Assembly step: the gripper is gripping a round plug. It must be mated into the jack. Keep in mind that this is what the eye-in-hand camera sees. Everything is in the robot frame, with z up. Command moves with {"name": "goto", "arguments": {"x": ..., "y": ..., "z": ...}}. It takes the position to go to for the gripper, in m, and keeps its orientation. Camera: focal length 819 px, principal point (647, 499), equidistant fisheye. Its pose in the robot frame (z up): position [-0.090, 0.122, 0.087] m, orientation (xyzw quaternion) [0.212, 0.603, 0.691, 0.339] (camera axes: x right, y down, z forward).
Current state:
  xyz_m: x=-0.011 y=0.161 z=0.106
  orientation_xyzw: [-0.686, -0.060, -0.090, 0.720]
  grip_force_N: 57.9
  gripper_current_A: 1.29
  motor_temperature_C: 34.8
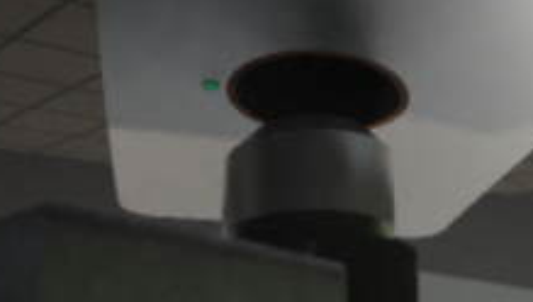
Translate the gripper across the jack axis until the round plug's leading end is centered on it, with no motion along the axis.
{"name": "goto", "arguments": {"x": -0.010, "y": 0.162, "z": 0.106}}
